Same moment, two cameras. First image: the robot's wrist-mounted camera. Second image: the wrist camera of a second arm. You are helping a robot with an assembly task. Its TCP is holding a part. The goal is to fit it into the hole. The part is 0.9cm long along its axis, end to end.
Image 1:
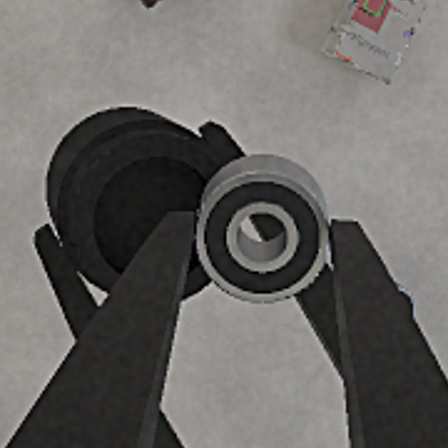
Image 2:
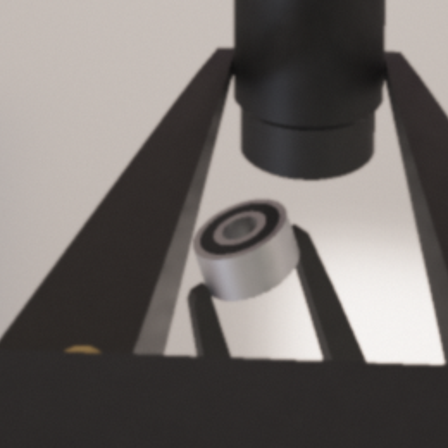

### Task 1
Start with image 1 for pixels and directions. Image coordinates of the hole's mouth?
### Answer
(156, 220)
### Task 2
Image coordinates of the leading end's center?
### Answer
(263, 217)
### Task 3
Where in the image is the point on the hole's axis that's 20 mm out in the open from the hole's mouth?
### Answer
(176, 242)
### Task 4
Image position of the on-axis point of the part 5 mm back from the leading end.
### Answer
(262, 228)
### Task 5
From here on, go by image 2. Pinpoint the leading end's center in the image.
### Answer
(239, 227)
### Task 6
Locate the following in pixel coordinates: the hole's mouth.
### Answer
(307, 146)
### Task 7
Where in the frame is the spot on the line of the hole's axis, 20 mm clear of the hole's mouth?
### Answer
(305, 236)
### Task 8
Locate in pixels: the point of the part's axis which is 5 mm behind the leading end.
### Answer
(246, 249)
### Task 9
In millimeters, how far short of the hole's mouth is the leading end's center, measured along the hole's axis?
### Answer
15 mm
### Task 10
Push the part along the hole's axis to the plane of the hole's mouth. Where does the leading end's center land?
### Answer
(240, 157)
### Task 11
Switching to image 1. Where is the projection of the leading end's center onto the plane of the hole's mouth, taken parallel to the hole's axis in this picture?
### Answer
(241, 202)
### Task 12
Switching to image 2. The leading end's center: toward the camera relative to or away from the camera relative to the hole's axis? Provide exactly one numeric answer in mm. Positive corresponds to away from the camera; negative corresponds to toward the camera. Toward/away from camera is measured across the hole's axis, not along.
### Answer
-5
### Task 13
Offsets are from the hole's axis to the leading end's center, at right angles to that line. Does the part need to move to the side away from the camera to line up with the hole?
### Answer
Yes
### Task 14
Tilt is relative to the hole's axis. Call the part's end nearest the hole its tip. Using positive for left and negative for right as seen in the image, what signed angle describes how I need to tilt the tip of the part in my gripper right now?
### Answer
-17°
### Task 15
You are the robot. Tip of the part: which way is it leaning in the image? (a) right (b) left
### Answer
b
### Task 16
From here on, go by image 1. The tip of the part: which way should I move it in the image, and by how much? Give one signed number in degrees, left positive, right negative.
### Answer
15°
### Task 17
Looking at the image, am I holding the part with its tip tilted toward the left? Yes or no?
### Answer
No
